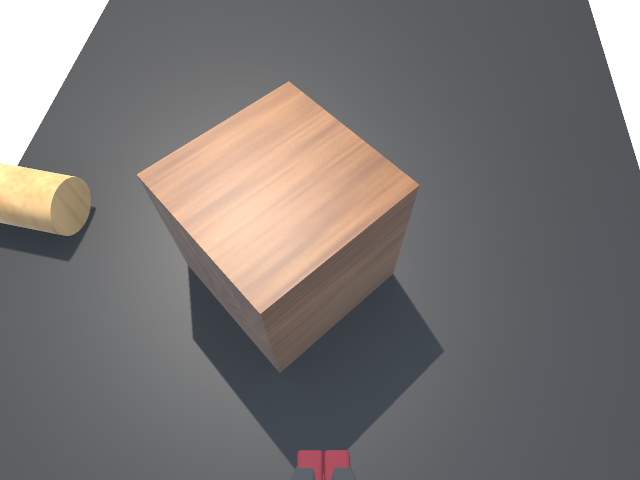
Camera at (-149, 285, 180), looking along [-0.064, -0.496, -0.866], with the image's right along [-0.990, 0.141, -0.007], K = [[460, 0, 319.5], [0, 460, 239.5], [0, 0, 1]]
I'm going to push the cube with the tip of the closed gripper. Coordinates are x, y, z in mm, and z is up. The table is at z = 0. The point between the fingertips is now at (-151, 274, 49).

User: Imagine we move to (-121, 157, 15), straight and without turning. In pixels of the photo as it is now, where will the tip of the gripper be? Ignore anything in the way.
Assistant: (217, 186)

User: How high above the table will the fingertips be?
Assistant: 15 mm

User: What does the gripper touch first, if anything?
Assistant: The cube

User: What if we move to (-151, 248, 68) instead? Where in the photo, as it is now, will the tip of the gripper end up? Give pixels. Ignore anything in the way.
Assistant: (308, 337)

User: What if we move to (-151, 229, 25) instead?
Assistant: (305, 324)
